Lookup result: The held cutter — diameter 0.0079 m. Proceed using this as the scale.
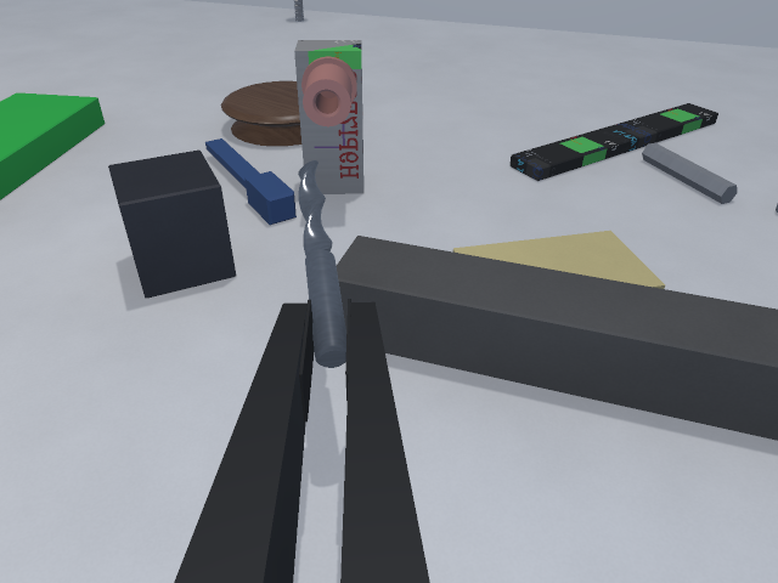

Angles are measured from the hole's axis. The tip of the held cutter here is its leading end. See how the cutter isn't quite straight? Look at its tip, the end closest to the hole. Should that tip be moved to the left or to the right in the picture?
Right

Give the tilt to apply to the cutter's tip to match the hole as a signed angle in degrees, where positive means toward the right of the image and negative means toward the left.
+9°

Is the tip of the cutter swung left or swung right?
It's swung left.

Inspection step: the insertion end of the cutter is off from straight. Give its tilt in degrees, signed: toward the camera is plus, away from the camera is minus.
8°

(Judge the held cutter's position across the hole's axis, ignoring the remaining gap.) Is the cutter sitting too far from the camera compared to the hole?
Yes

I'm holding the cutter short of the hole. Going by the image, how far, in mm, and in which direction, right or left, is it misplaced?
3.0 mm, left

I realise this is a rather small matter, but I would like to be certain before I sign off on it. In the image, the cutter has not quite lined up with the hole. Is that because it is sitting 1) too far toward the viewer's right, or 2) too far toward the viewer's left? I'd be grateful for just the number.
2
